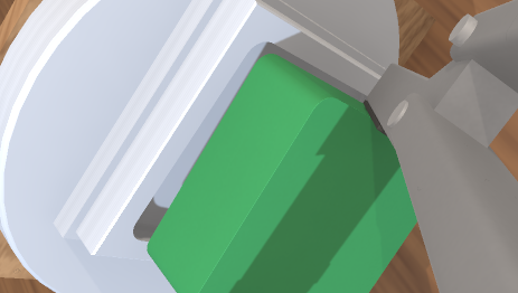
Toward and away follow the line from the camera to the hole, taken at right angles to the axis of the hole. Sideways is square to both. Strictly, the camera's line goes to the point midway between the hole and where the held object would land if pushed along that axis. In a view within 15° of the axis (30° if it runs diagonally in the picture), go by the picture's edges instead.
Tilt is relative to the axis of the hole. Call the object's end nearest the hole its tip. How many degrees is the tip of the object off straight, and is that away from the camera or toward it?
7°, away from the camera
